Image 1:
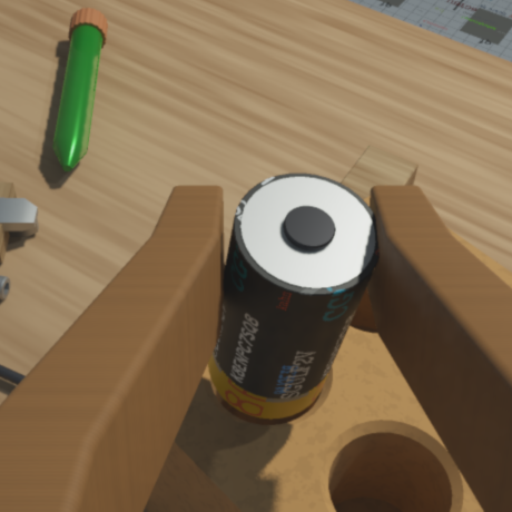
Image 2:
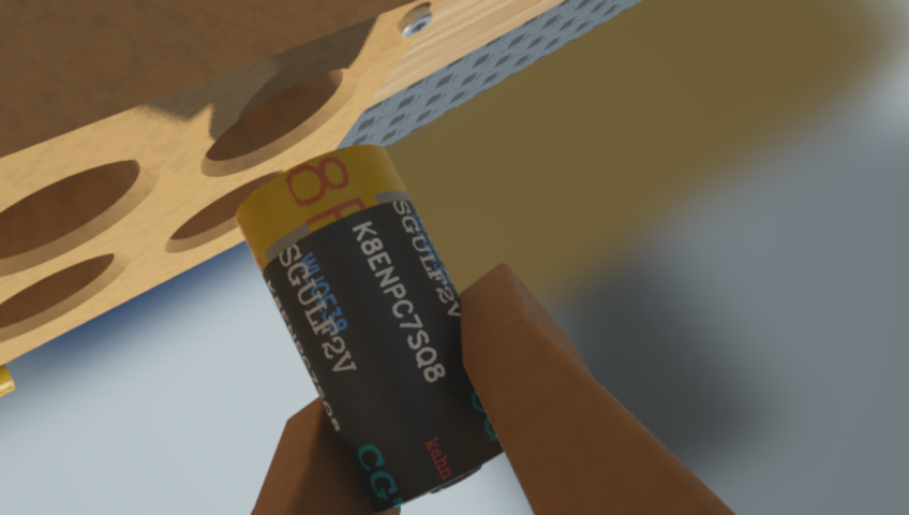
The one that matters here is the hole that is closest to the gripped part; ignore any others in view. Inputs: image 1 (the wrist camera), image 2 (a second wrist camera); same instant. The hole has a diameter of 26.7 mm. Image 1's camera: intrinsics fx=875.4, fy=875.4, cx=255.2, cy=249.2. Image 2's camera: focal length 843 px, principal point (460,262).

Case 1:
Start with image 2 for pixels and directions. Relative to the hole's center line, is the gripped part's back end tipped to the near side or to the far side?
near side

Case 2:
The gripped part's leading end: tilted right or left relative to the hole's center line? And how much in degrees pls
right, 7.1°

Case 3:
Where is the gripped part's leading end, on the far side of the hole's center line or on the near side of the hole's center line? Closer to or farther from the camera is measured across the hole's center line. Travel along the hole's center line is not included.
near side

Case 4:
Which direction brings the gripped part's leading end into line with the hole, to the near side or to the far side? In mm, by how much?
far side, 6.5 mm
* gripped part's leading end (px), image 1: (267,364)
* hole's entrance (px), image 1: (267,370)
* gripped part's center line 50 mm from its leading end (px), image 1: (308,229)
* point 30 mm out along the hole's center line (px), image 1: (274,289)
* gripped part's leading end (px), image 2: (311,184)
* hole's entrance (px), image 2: (282,125)
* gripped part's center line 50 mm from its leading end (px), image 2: (452,472)
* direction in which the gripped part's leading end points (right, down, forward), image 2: [-0.45, -0.88, 0.13]
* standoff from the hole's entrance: 12.4 mm
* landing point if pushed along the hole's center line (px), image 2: (268,119)
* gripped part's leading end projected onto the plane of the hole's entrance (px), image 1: (264,394)

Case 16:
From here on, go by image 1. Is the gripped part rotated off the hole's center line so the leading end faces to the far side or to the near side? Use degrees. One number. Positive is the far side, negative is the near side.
6.2

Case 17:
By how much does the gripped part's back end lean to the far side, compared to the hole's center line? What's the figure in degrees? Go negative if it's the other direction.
-6.2

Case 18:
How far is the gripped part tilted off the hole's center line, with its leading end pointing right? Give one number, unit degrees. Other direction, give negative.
-5.8

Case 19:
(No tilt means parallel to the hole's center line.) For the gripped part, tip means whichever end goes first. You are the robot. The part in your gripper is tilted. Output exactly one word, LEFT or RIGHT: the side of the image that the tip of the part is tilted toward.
LEFT
